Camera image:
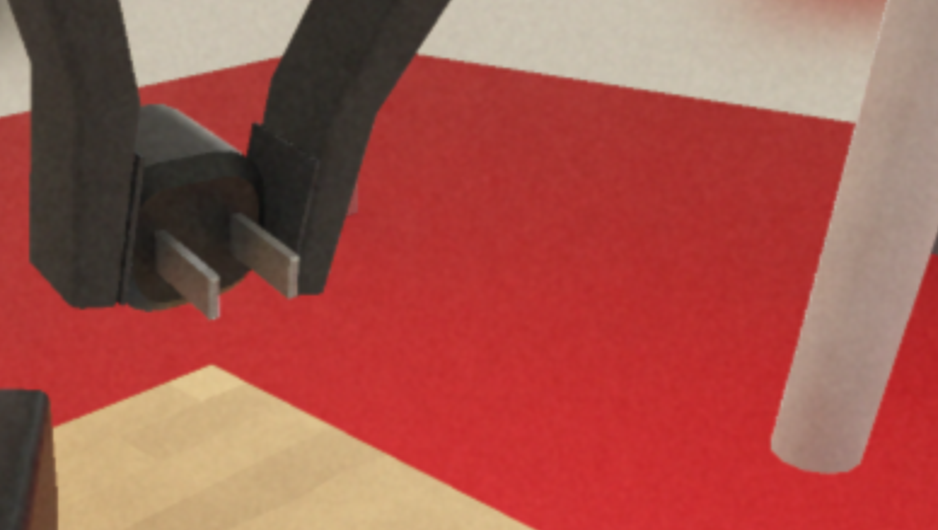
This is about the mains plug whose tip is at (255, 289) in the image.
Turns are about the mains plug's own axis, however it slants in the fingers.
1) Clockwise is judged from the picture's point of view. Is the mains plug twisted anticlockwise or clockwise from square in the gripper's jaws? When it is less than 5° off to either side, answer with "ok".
anticlockwise

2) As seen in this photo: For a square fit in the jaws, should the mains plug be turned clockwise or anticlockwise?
clockwise
